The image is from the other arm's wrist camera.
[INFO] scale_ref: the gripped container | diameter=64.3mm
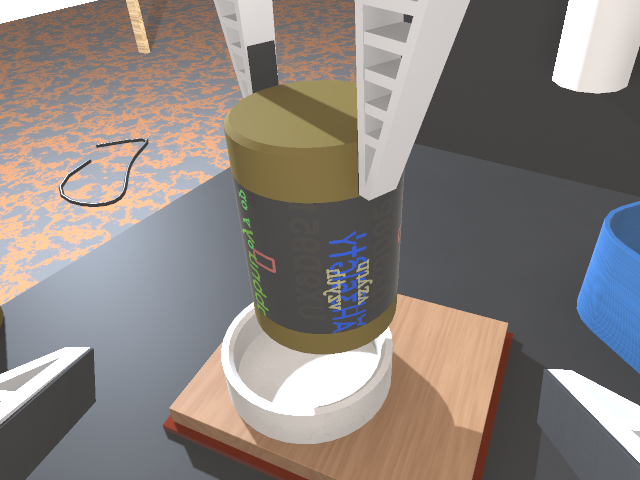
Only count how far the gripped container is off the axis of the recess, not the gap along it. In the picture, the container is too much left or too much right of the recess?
Too much right

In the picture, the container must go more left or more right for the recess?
More left

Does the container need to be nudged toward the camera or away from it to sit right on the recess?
Toward it

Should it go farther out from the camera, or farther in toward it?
Farther in toward the camera, 3.6 mm.
